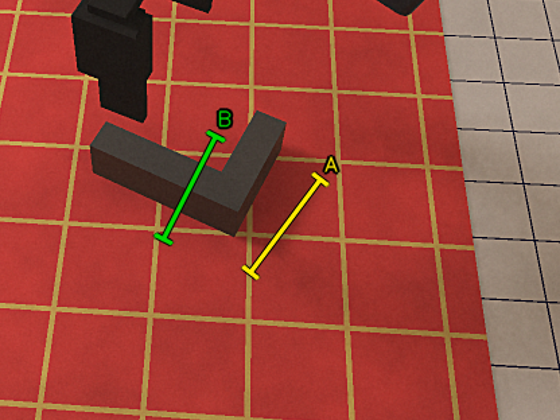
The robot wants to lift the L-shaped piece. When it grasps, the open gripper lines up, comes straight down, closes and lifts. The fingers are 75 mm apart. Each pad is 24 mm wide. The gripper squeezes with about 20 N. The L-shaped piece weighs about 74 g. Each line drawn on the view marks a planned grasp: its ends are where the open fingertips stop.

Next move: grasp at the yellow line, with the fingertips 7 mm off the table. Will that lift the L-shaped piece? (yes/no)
no
